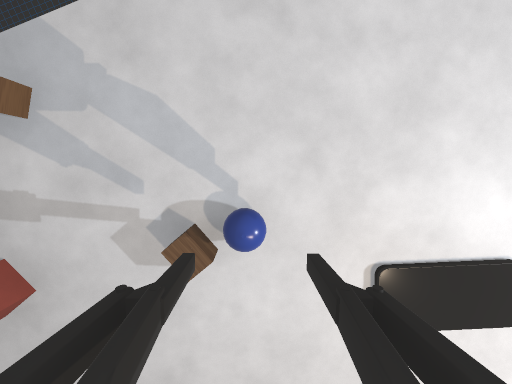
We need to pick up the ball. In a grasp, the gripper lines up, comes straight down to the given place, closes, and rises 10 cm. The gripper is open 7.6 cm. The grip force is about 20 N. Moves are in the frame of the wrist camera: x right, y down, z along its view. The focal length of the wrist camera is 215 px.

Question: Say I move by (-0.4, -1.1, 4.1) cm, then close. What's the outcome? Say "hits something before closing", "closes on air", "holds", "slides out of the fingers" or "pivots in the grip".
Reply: slides out of the fingers

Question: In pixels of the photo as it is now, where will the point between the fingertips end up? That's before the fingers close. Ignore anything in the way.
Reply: (247, 234)
